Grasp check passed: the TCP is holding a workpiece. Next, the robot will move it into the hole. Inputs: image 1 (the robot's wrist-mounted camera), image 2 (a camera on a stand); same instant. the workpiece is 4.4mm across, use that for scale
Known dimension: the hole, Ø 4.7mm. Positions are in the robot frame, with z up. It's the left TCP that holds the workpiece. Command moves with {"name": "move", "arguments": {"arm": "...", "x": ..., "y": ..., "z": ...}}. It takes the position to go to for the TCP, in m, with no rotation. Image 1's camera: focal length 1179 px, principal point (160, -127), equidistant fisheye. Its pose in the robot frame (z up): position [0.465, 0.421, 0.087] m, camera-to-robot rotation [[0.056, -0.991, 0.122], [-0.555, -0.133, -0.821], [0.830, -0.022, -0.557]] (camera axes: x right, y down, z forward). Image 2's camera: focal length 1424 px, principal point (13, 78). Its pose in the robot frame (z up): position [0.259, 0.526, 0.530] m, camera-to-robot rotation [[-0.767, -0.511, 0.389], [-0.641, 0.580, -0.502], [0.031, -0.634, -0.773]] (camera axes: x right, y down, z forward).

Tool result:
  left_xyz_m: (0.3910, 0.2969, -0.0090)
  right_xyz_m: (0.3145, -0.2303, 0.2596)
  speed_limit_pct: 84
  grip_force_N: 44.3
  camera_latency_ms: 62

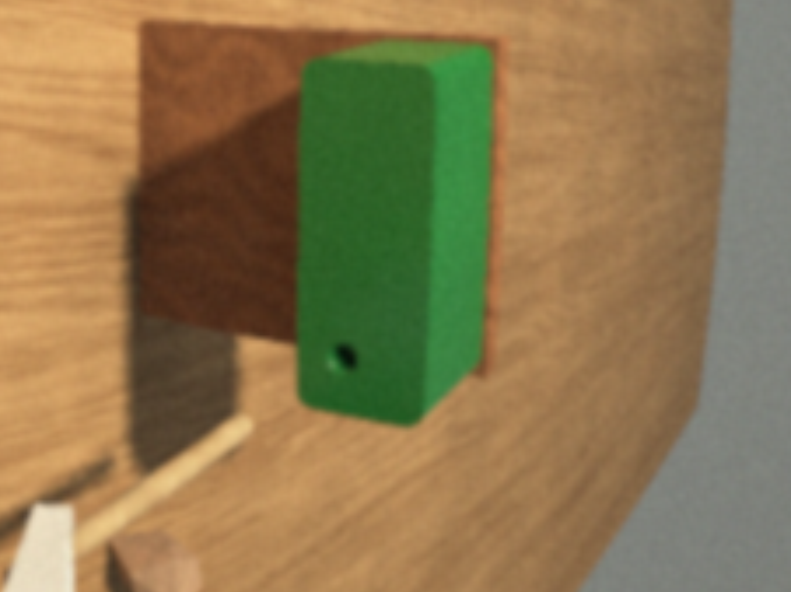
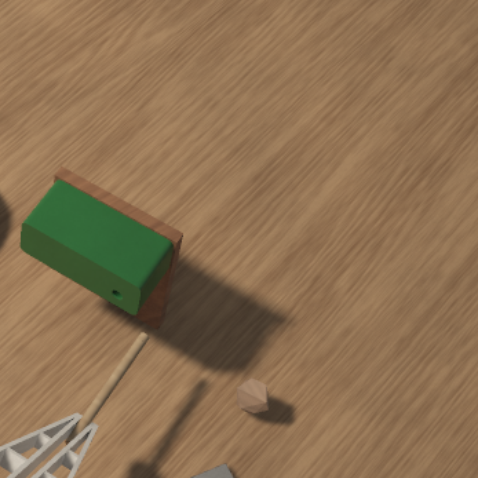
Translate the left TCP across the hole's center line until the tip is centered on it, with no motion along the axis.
{"name": "move", "arguments": {"arm": "left", "x": 0.4068, "y": 0.2986, "z": 0.0092}}
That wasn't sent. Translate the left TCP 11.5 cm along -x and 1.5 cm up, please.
{"name": "move", "arguments": {"arm": "left", "x": 0.2760, "y": 0.2969, "z": 0.0060}}
